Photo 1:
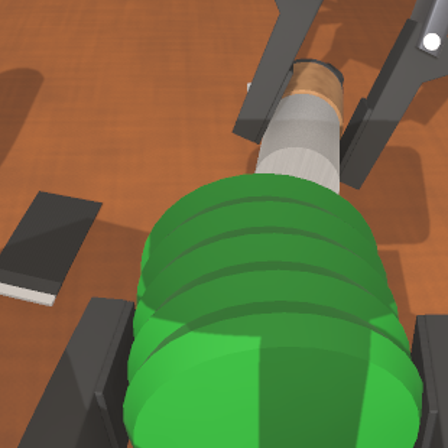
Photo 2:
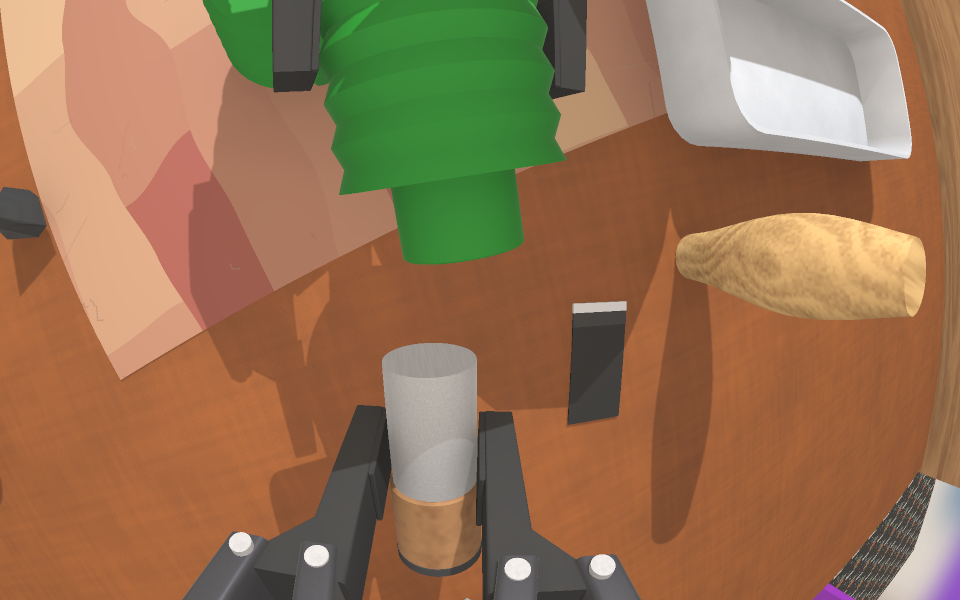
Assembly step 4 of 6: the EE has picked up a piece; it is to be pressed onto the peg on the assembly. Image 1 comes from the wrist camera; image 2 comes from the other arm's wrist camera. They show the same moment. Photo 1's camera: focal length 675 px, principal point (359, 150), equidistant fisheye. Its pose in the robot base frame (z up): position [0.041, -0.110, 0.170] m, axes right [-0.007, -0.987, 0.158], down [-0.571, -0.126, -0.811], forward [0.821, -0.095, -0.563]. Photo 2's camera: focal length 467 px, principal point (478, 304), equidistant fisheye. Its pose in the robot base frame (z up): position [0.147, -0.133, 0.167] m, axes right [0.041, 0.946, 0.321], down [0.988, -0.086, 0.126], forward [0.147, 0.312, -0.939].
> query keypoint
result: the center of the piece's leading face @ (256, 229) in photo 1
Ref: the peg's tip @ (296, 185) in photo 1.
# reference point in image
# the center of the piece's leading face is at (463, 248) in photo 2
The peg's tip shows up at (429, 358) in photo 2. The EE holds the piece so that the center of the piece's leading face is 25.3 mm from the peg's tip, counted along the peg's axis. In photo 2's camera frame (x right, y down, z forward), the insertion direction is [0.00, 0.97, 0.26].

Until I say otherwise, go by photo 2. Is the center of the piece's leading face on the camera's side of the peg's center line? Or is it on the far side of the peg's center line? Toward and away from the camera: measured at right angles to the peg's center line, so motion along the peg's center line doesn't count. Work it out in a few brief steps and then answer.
Photo 2: leading end at (463, 248), peg at (429, 358)
Photo 1: leading end at (256, 229), peg at (296, 185)
Let g be the gap along the axis, d the offset away from photo 2's camera, and s the offset to the right in photo 2
s ≈ 8.2 mm
In photo 2 it looks 23.1 mm out along the axis: 0.93 g + 0.37 d - 0.01 s = 23.1
In photo 1 it looks 10.5 mm out along the axis: 0.52 g + 0.82 d - 0.23 s = 10.5
Solving: g = 25.3 mm, d = -0.9 mm
=> Camera's side
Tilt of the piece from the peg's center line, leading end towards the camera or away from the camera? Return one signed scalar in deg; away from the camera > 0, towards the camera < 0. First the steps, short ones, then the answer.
If it were straight, the piece would be seen about 82° from end-on
It's seen about 79° from end-on
Its tail end leans 82 - 79 = 3° towards the camera, so its leading end points away from the camera
=> 3
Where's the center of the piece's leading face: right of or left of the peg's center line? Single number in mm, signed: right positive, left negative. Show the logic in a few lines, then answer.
Leading end at (463, 248), peg at (429, 358)
Gap along the axis ≈ 25.3 mm
Pushed straight on, it lands at (464, 359)
Its miss has a component of 35.7 px right
Scale that way ≈ 4.37 px/mm
Offset = 35.7 / 4.37 = 8.2 mm
=> 8.2
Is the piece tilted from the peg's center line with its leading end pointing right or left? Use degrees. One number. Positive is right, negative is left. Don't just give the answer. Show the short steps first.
Leading end at (463, 248)
50 mm back along its center line: (429, 19)
If it were straight, that would be at (462, 20)
The difference has a component of 33.9 px left
At about 4.76 px/mm, that's 33.9 / 4.76 = 7.1 mm
Its tail end leans asin(7.1 / 50) = 8° that way, so its leading end points right
=> 8
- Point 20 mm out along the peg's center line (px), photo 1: (291, 231)
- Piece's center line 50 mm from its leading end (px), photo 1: (273, 408)
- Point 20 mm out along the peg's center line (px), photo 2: (426, 273)
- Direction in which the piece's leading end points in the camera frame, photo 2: [0.14, 0.94, 0.31]
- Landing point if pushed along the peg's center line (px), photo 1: (267, 171)
